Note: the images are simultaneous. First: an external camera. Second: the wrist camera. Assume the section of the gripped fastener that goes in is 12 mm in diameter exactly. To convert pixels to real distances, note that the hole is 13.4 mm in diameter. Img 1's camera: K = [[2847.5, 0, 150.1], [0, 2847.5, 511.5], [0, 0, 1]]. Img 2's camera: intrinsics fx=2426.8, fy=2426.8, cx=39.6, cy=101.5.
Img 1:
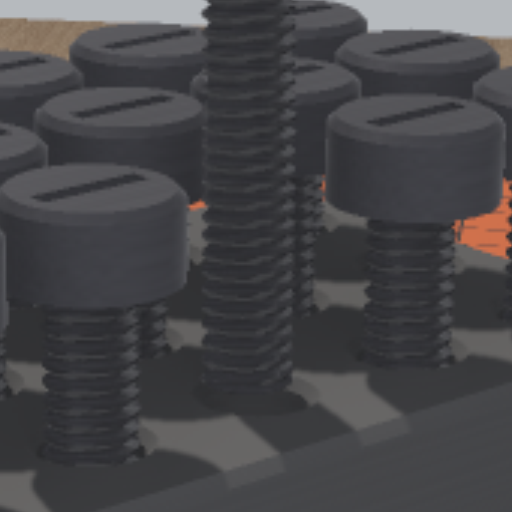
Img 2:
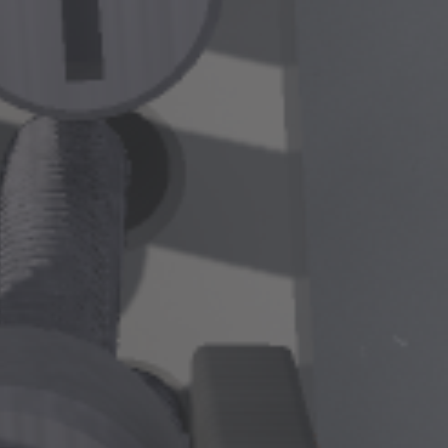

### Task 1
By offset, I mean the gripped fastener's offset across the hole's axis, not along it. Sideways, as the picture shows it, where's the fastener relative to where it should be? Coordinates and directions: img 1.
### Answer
Too far left
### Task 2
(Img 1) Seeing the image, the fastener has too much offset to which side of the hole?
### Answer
The left
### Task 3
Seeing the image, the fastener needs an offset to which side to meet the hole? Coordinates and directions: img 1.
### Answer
The right
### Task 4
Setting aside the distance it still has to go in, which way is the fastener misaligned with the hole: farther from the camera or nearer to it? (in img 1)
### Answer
Farther
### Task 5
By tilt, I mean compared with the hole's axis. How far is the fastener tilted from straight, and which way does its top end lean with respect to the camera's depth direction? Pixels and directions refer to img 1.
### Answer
2.9 degrees, top end away from the camera
